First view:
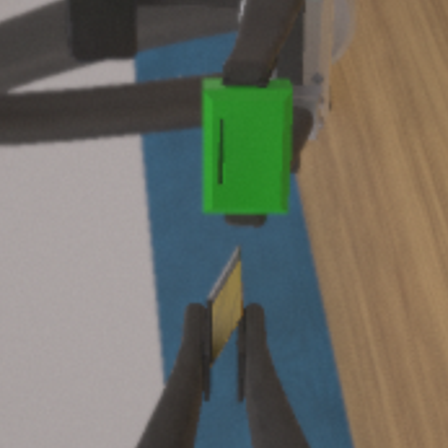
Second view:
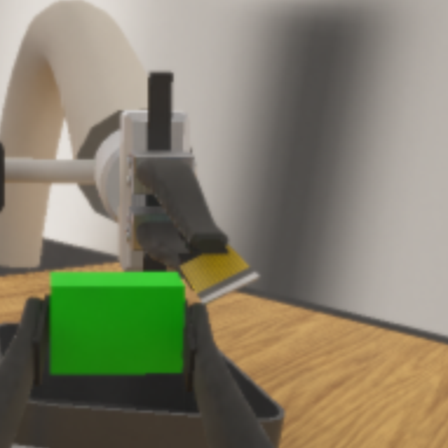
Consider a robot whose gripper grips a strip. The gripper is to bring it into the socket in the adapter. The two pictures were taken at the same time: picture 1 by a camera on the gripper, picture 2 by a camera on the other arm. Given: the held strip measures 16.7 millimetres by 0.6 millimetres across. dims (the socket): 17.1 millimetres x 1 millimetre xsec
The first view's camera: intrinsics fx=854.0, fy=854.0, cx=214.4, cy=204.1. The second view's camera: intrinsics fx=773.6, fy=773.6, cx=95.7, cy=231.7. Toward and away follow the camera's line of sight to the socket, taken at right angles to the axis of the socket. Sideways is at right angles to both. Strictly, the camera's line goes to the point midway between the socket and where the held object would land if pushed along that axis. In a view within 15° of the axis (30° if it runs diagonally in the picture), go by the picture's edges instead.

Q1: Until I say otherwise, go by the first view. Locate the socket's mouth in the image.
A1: (221, 152)

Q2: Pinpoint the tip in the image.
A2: (224, 270)

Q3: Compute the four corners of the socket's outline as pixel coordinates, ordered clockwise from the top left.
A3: (219, 119), (223, 119), (223, 184), (219, 184)

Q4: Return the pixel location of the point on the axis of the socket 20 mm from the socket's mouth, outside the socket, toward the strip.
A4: (221, 176)

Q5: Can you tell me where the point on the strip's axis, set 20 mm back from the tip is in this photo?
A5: (224, 304)

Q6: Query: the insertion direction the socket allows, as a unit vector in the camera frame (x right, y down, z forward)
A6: [0.00, -0.34, 0.94]

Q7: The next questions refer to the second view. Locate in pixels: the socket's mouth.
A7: (109, 287)

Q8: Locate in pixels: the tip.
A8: (231, 290)

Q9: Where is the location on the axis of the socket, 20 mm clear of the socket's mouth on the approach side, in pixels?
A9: (105, 268)

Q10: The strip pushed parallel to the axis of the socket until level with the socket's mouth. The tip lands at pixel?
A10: (231, 291)

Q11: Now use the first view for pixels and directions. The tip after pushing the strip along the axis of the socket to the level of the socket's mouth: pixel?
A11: (224, 270)

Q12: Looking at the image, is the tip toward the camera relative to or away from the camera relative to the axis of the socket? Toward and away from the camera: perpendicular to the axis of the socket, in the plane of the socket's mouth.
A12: Away

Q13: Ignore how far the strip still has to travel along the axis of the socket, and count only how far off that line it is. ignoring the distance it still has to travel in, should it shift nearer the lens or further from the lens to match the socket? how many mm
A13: nearer the lens, 32.6 mm

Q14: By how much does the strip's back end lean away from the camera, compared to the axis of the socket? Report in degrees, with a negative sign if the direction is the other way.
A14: 0

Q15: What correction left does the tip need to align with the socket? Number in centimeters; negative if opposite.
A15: 0.04

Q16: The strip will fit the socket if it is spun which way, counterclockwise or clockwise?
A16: counterclockwise

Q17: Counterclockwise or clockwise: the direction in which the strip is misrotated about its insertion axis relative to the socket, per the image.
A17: clockwise

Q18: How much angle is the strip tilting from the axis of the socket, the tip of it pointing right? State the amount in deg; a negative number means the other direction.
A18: 1

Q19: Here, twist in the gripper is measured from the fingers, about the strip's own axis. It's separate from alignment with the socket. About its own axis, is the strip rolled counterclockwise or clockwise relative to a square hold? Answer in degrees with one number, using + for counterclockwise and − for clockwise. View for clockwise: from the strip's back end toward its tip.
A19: -28

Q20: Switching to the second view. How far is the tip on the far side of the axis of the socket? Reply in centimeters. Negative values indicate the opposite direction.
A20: 1.65

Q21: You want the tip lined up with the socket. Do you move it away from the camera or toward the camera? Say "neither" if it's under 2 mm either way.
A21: Toward
